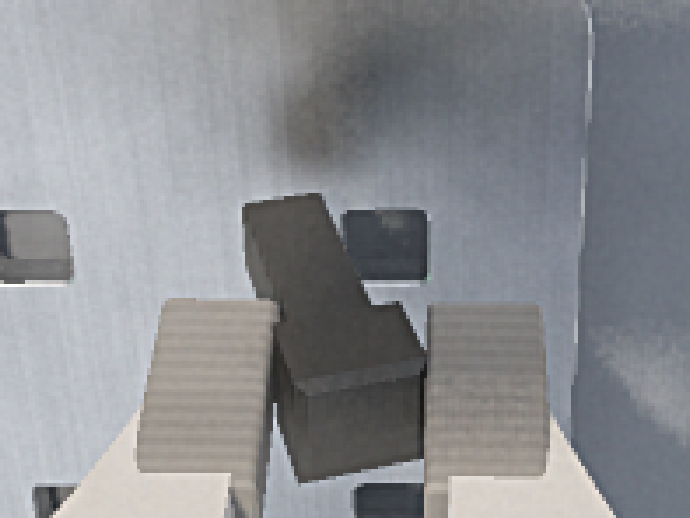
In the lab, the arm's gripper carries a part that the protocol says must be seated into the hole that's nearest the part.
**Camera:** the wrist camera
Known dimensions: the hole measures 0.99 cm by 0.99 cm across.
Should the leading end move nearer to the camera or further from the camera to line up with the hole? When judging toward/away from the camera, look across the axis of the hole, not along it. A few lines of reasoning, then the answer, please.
Leading end at (283, 230), hole at (385, 248)
Gap along the axis ≈ 8.9 mm
Pushed straight in, it lands at (290, 187)
Its miss has a component of 50.0 px nearer to the camera
Scale that way ≈ 7.41 px/mm
Offset = 50.0 / 7.41 = 6.7 mm
Answer: Further

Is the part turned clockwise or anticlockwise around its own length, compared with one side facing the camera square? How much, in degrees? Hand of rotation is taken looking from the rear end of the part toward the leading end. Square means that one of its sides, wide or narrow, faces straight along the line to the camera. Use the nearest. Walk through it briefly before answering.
Across its leading end, its midline runs from (242, 236) to (322, 224)
Square to the camera, that would run from (245, 245) to (320, 214)
So it's rolled about 16° clockwise
Answer: Clockwise, 16 degrees

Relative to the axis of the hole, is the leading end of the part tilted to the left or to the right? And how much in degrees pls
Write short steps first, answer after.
Leading end at (283, 230)
30 mm back along its center line: (356, 408)
If it were straight, that would be at (252, 412)
The difference has a component of 103.2 px to the right
At about 11.1 px/mm, that's 103.2 / 11.1 = 9.3 mm
Its rear end leans asin(9.3 / 30) = 18° that way, so its leading end points to the left
Answer: Left, 18 degrees
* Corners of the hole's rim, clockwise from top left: (341, 212), (428, 211), (429, 283), (344, 283)
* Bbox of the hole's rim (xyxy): [341, 211, 429, 283]
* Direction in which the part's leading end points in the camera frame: [-0.30, -0.53, 0.79]
